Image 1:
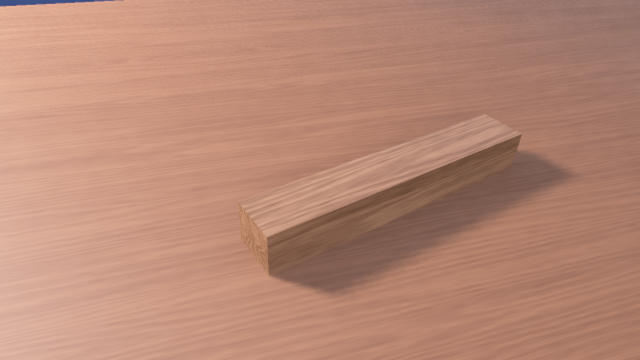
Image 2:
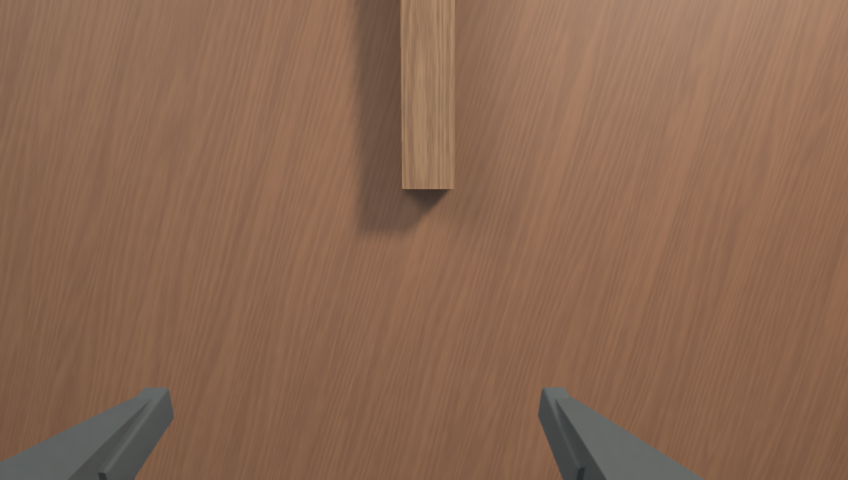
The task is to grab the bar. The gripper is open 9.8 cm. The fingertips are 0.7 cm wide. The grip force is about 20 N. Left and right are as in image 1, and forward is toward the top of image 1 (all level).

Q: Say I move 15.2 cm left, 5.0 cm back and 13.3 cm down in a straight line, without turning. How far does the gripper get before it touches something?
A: All the way
